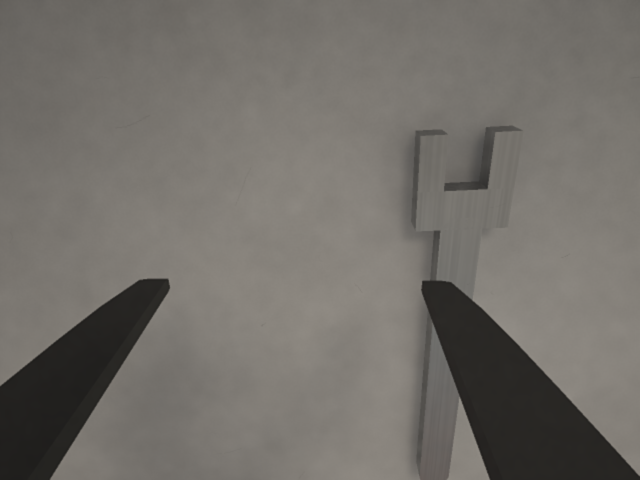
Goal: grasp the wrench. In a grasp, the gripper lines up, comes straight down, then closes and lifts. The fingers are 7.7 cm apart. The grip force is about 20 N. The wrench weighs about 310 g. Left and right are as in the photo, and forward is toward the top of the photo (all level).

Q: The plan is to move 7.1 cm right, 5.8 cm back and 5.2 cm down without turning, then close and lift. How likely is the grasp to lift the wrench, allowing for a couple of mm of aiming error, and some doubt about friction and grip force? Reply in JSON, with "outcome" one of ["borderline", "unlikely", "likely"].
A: {"outcome": "likely"}

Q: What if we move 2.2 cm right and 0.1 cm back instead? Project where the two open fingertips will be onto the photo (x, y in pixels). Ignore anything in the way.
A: (240, 285) and (493, 287)

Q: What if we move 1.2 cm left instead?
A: (130, 282) and (381, 284)

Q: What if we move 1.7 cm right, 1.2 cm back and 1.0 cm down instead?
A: (236, 296) and (463, 298)

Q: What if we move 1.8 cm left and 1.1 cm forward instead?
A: (102, 250) and (364, 251)
